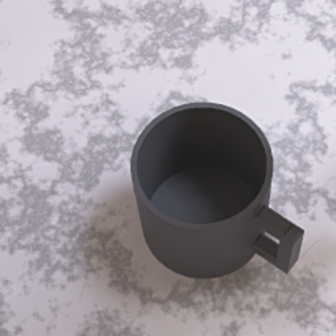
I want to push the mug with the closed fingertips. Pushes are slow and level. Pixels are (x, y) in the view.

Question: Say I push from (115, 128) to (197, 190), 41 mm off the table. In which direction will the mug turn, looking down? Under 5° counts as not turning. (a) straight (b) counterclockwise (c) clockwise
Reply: a
